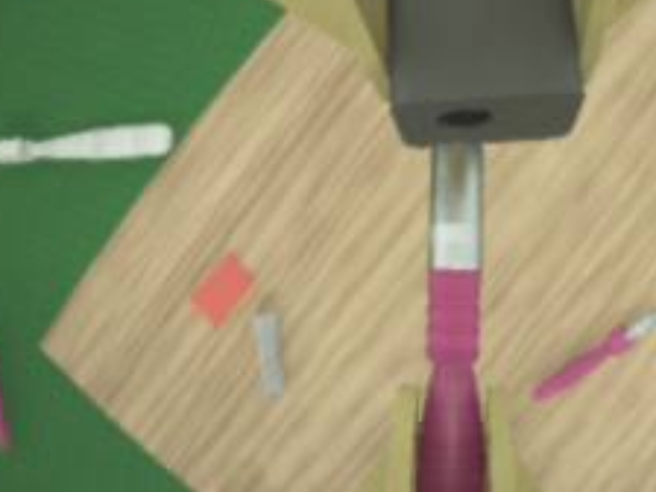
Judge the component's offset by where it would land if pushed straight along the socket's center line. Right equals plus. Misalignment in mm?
-1 mm

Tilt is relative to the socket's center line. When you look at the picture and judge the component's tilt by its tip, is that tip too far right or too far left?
The tip is too far right.
